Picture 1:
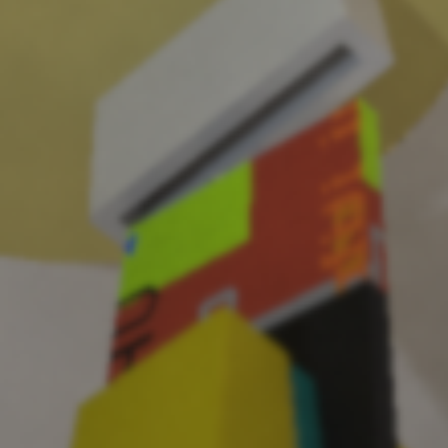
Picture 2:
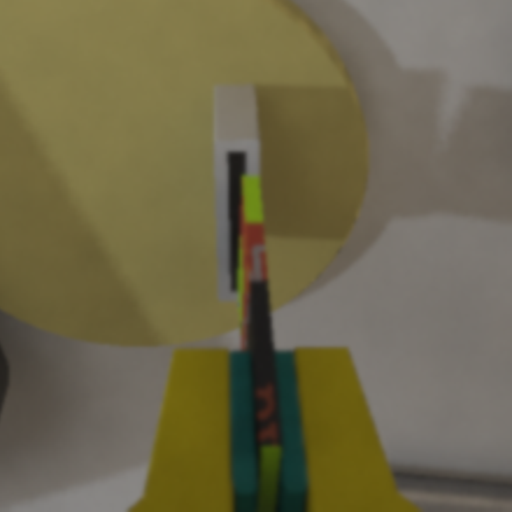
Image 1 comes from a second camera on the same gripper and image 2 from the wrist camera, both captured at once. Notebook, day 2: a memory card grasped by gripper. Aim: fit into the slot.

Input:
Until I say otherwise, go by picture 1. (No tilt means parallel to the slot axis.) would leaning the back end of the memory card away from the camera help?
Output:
no
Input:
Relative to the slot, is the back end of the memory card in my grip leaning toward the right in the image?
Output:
No
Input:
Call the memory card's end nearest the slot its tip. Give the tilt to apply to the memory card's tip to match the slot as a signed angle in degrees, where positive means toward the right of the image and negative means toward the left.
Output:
-7°
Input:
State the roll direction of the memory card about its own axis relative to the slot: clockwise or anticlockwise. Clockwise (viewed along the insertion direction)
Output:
clockwise
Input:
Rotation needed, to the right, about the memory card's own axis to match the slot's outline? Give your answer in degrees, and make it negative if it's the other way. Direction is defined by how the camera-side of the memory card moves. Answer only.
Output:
-2
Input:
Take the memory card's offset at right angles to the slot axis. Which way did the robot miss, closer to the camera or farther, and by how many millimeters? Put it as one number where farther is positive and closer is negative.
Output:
+1.2 mm
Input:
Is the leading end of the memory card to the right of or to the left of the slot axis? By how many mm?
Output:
0.5 mm right
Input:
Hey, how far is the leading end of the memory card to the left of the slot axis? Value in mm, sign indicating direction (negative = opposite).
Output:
-0.5
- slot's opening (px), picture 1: [237, 142]
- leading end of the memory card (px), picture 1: [247, 172]
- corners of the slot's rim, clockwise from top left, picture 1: [117, 219], [342, 42], [364, 61], [139, 236]
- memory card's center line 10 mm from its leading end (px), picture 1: [241, 287]
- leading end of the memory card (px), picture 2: [247, 237]
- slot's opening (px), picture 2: [238, 224]
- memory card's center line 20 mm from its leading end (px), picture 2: [257, 385]
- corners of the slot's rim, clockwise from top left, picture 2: [227, 151], [246, 151], [248, 291], [230, 292]
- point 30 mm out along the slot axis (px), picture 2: [247, 436]
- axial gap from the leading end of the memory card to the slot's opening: 2.0 mm
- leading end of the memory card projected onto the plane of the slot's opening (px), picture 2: [247, 226]
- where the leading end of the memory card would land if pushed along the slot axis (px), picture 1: [245, 153]
